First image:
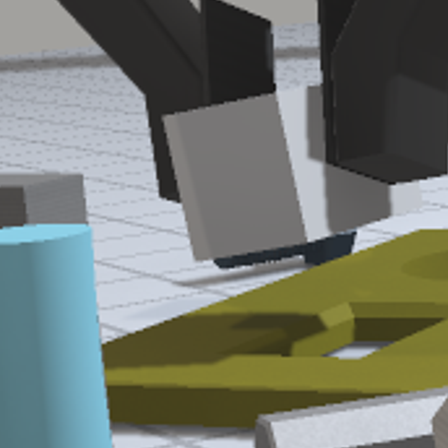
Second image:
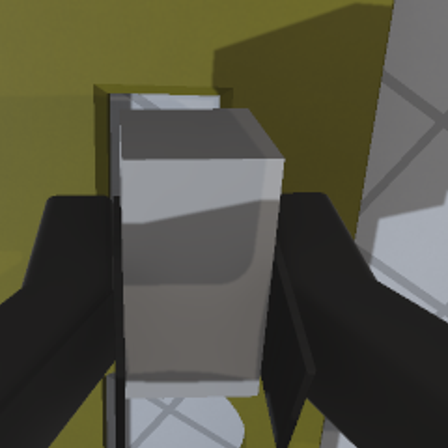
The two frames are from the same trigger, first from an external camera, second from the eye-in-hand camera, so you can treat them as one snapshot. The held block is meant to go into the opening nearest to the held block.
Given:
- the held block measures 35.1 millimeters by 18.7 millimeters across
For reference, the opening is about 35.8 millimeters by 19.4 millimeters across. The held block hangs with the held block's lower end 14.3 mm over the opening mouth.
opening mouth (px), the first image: (353, 328)
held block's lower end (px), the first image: (312, 233)
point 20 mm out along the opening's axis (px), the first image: (341, 191)
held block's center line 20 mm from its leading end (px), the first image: (283, 96)
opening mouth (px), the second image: (160, 195)
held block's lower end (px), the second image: (179, 217)
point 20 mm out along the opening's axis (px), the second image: (150, 247)
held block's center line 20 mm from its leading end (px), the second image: (195, 286)
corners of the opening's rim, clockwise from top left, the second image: (105, 95), (220, 99), (209, 284), (107, 278)
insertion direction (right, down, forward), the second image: [0.11, -0.40, 0.91]
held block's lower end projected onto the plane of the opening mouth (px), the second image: (183, 184)
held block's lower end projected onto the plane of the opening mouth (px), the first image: (321, 330)
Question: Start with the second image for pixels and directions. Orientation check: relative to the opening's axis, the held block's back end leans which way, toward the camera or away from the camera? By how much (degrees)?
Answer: 0 degrees
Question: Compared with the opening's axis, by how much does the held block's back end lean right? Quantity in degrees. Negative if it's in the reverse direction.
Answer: 9
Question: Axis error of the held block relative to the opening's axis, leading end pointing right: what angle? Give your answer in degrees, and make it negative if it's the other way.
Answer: -9
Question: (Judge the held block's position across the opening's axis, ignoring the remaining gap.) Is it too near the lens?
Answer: Yes
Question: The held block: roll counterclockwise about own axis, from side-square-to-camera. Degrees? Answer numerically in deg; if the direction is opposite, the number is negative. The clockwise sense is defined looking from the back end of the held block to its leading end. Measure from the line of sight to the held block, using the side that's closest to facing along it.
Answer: -14
